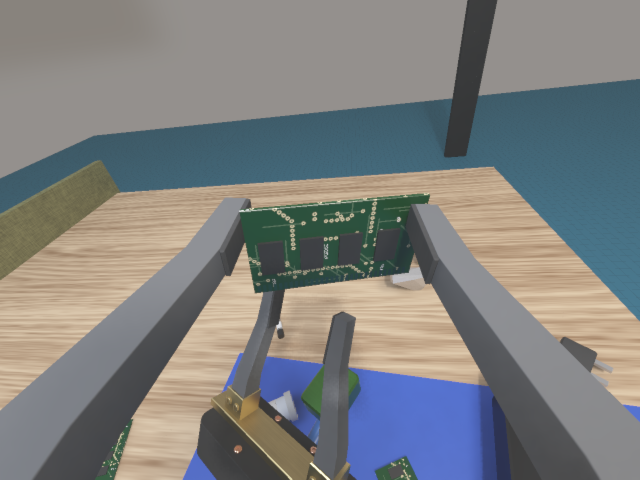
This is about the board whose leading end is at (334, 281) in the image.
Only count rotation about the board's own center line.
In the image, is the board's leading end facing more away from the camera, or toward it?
away
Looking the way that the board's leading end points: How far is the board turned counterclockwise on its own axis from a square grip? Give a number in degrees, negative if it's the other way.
14
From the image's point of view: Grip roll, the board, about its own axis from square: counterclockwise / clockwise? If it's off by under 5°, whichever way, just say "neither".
counterclockwise
